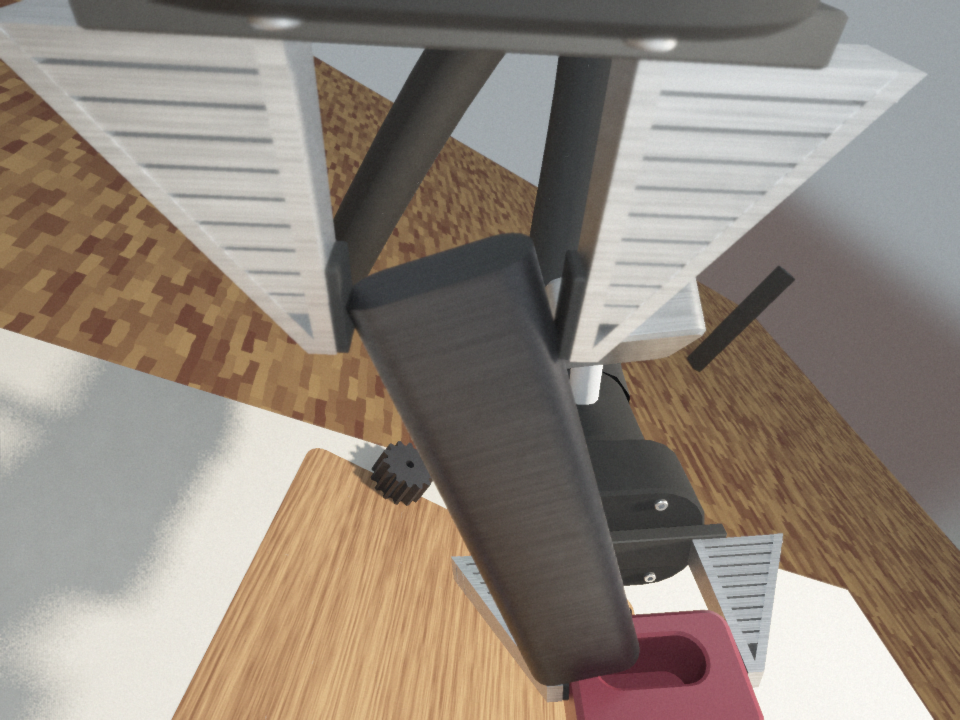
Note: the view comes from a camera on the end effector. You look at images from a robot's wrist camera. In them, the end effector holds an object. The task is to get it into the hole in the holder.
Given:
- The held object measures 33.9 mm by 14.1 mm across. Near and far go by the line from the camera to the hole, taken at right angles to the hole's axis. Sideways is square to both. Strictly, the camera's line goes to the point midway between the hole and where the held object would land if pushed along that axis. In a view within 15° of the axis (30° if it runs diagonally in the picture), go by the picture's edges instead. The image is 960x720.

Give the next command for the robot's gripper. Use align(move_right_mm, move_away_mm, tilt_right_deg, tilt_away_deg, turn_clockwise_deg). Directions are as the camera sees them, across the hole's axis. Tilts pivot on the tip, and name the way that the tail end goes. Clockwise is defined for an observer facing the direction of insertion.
align(19.1, 9.1, 14, 2, 2)
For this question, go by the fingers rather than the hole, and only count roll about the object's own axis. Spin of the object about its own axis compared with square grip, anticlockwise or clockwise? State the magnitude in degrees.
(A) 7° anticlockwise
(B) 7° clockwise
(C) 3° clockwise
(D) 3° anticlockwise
D
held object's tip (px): [583, 654]
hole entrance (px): [650, 659]
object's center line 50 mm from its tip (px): [546, 558]
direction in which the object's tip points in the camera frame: [0.29, 0.78, 0.56]
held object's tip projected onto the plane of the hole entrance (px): [581, 663]
